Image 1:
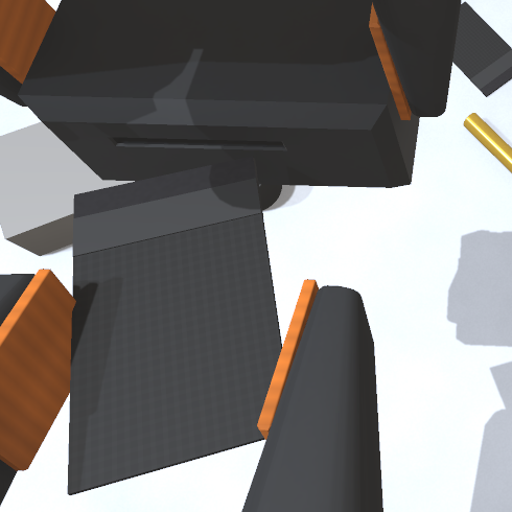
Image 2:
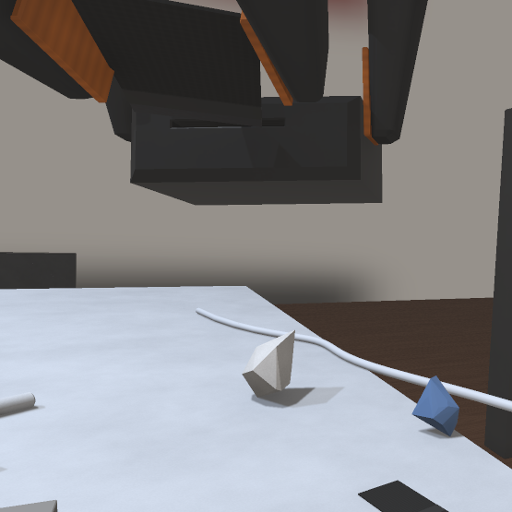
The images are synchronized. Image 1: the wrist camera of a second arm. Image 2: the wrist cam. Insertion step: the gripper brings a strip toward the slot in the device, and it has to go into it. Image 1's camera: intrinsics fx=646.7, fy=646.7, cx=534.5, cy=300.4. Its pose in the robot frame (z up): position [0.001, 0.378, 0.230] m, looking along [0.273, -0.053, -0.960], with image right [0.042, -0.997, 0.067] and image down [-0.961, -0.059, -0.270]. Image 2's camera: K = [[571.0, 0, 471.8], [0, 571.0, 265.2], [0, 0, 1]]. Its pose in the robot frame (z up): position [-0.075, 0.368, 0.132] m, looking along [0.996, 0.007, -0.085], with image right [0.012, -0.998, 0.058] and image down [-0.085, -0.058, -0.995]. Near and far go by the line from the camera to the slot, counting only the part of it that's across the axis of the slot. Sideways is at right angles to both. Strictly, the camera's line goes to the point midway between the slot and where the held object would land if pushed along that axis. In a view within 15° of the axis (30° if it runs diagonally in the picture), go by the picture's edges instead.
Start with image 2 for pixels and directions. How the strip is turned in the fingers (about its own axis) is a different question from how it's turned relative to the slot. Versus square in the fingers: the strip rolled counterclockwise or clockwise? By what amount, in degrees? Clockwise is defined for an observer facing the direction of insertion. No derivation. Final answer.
counterclockwise, 0.8°
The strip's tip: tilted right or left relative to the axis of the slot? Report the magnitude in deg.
left, 19.6°
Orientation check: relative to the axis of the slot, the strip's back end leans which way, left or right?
right
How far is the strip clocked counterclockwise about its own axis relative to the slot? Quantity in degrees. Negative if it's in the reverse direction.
-1.7
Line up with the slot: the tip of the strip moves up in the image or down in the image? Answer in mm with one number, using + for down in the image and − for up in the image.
-0.5
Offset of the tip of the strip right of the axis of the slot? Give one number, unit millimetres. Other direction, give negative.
-3.1
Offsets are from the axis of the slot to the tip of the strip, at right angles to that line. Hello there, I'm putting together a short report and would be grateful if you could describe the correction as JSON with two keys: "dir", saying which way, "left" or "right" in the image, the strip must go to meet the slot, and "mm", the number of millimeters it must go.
{"dir": "right", "mm": 3.1}
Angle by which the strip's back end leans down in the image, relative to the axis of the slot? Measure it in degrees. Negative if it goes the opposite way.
-4.4
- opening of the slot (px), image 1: (198, 144)
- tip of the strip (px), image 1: (167, 177)
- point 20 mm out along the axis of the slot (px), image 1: (158, 275)
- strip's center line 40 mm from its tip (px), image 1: (184, 460)
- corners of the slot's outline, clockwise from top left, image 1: (110, 138), (281, 143), (284, 149), (116, 144)
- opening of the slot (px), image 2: (227, 123)
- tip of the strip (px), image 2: (200, 117)
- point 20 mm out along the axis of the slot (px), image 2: (177, 86)
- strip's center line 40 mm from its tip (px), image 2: (165, 2)
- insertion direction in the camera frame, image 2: [0.00, 0.06, 1.00]
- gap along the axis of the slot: 5.2 mm
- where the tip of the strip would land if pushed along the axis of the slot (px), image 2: (212, 125)
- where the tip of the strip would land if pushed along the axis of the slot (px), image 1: (177, 145)
